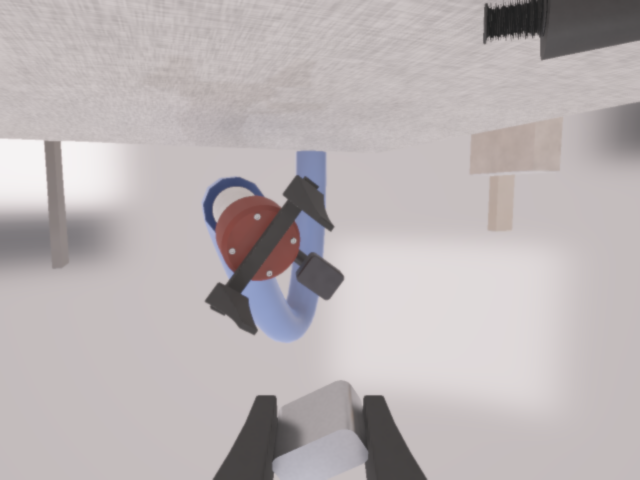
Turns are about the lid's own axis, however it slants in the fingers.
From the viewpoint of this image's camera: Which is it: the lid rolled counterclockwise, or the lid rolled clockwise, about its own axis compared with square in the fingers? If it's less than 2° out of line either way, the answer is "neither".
counterclockwise

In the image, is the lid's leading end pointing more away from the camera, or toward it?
away
